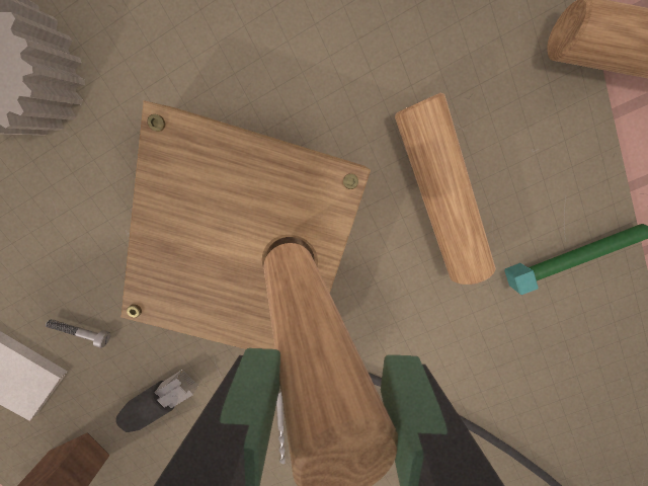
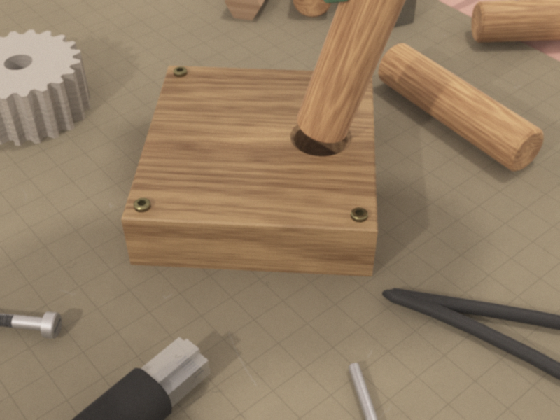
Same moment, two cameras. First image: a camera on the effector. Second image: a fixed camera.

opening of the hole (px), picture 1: [289, 261]
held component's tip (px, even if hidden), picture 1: [288, 264]
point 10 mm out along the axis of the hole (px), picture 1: [286, 271]
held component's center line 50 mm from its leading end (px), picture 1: [319, 366]
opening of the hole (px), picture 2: [321, 136]
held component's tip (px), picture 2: [321, 127]
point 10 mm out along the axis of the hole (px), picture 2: [322, 112]
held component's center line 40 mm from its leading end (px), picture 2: [361, 27]
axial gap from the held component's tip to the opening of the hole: 3.9 mm
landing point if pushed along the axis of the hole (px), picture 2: [320, 136]
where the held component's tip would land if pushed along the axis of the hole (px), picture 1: [289, 260]
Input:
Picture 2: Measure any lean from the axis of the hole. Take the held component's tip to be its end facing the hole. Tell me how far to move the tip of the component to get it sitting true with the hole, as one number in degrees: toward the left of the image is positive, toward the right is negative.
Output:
-16°
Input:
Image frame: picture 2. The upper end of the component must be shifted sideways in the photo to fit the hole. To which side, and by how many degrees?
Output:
Left, 16°
